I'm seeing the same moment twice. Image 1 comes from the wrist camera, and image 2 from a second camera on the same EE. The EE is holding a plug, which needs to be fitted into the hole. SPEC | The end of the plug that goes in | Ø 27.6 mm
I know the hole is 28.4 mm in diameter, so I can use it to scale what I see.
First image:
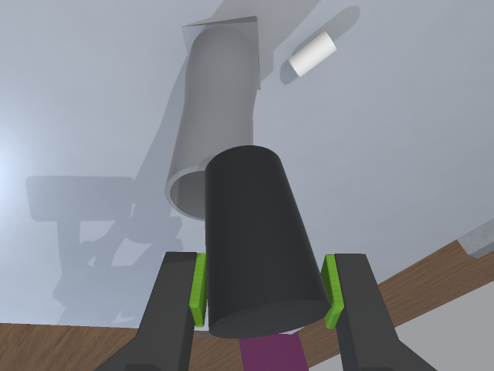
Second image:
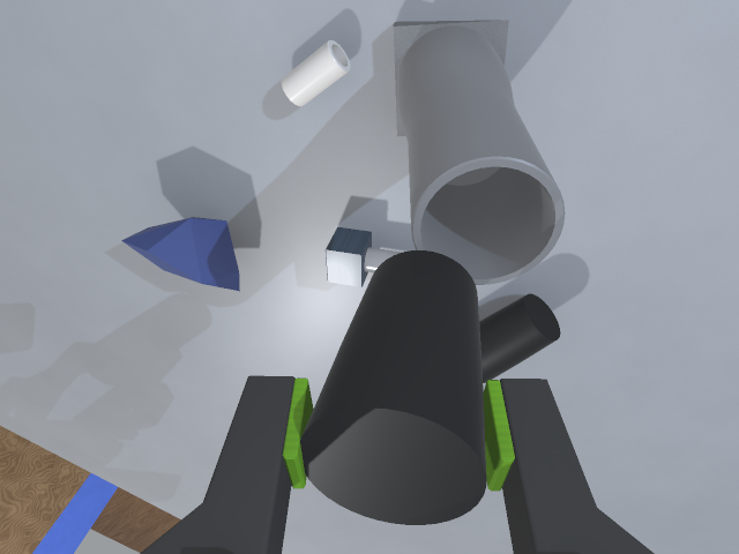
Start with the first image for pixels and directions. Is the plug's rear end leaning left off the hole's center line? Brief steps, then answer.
Leading end at [243, 173]
30 mm back along its center line: [259, 259]
If it were straight, that would be at [242, 257]
The difference has a component of 18.1 px right
At about 3.8 px/mm, that's 18.1 / 3.8 = 4.8 mm
Its rear end leans asin(4.8 / 30) = 9° that way, so its leading end points left
Answer: no
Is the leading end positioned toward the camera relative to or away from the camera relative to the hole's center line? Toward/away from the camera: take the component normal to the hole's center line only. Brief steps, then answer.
The first image: leading end at [243, 173], hole at [209, 197]
The second image: leading end at [422, 296], hole at [487, 228]
Let g be the gap along the axis, d the offset away from the first image's camera, and s the offset to the right in the first image
s ≈ 11.1 mm
In the first image it looks -8.8 mm out along the axis: 0.78 g + 0.62 d - 0.04 s = -8.8
In the second image it looks 11.4 mm out along the axis: 0.56 g - 0.74 d - 0.37 s = 11.4
Solving: g = 3.7 mm, d = -18.1 mm
Answer: toward
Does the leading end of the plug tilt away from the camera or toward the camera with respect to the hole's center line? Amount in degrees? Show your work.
If it were straight, the plug would be seen about 47° from end-on
It's seen about 51° from end-on
Its rear end leans 51 - 47 = 4° away from the camera, so its leading end points toward the camera
Answer: toward, 4°
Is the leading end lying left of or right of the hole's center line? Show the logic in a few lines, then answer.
Leading end at [243, 173], hole at [209, 197]
Gap along the axis ≈ 3.6 mm
Pushed straight in, it lands at [243, 165]
Its miss has a component of 32.0 px right
Scale that way ≈ 2.89 px/mm
Offset = 32.0 / 2.89 = 11.1 mm
Answer: right
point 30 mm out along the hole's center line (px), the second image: [513, 327]
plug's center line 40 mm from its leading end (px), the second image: [395, 441]
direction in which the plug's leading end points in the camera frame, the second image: [0.18, -0.56, 0.81]
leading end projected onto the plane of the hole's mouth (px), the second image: [421, 286]
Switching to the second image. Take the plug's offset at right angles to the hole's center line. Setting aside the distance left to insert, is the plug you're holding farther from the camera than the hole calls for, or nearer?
Farther
